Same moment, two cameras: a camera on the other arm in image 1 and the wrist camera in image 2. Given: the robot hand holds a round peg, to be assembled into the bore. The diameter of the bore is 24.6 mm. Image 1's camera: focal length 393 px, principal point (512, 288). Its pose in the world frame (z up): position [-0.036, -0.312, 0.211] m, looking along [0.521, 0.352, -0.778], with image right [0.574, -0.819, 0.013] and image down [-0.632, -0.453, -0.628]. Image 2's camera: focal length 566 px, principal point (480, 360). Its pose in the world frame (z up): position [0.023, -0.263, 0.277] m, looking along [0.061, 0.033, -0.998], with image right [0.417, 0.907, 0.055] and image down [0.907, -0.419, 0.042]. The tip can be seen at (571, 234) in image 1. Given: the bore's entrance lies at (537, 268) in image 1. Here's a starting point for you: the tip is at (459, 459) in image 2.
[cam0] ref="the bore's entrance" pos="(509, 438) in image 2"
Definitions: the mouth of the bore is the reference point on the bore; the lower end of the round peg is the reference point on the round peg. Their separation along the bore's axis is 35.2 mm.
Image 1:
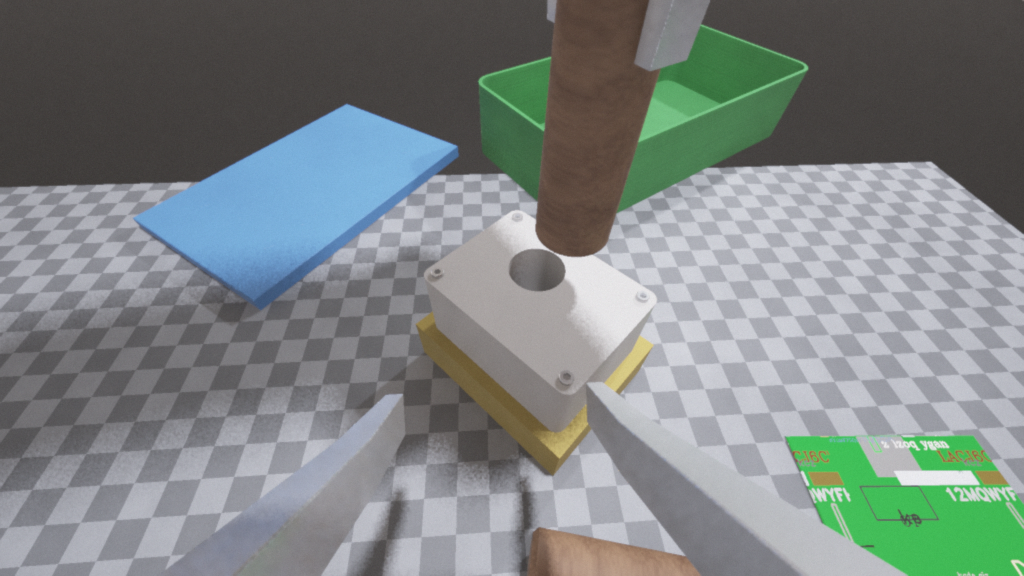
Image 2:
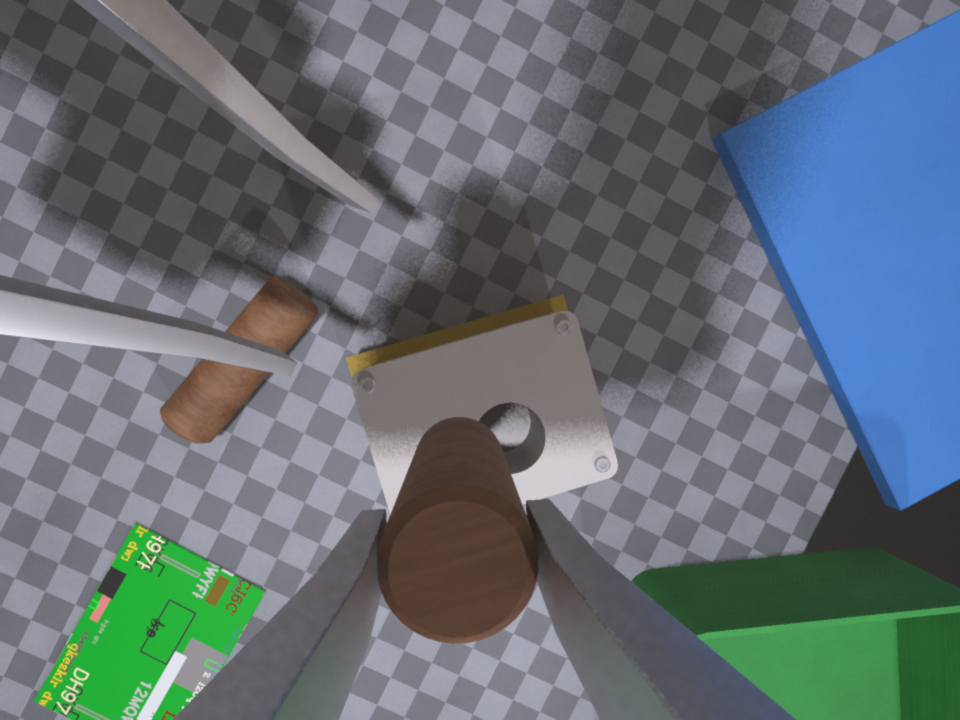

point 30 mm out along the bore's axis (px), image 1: (542, 214)
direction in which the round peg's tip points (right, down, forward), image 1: [-0.02, 0.61, 0.79]
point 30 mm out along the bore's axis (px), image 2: (521, 457)
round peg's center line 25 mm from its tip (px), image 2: (458, 482)
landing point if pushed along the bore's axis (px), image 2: (457, 436)
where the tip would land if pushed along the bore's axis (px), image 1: (559, 298)

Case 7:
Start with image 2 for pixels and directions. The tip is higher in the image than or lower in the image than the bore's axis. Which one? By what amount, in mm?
0.7 mm higher

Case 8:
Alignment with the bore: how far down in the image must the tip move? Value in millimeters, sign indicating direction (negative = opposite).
0.7

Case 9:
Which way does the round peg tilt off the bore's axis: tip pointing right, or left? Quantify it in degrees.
1.2 degrees right

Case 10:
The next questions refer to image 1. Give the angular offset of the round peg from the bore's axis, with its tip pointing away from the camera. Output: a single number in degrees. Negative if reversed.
1.0
